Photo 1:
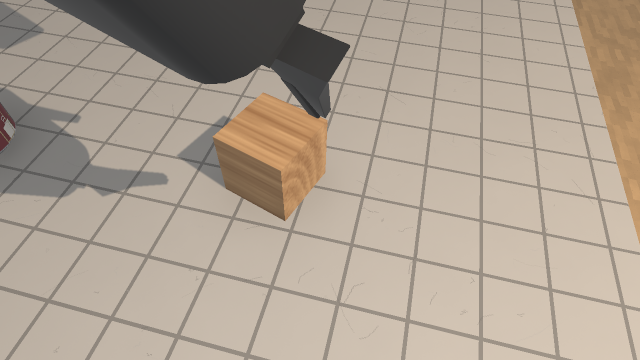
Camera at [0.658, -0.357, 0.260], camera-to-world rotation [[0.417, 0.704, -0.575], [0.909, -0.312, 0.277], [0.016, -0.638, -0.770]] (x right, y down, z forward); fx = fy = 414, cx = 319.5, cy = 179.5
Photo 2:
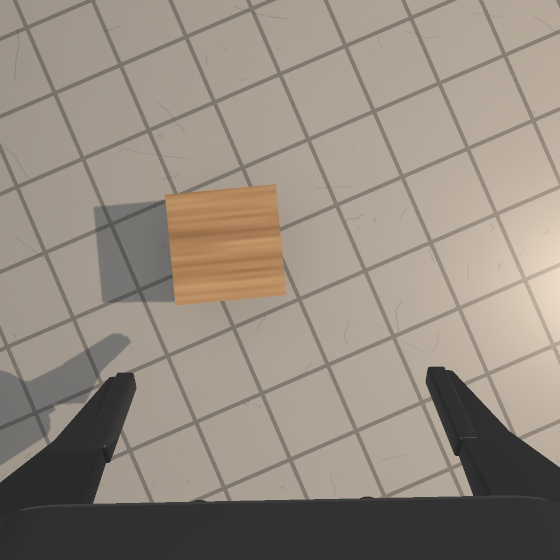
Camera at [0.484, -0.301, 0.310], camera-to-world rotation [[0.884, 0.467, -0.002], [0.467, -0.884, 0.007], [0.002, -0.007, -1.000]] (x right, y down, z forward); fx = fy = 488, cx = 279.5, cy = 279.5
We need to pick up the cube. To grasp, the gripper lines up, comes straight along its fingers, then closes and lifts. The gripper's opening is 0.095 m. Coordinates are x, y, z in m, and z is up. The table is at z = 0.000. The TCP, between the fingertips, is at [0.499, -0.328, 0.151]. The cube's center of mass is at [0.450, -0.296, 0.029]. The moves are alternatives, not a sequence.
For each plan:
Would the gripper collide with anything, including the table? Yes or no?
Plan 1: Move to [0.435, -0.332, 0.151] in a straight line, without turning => No
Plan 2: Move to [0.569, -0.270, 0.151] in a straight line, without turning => No
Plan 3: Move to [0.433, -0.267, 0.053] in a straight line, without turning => No
